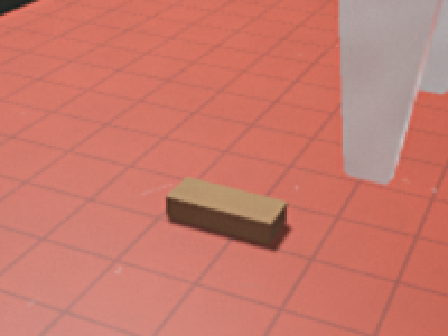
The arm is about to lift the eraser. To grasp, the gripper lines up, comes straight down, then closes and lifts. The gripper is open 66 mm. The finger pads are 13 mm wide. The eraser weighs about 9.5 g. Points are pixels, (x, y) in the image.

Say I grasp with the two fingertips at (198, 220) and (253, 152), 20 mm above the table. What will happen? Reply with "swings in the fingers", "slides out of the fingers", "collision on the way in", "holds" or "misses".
misses
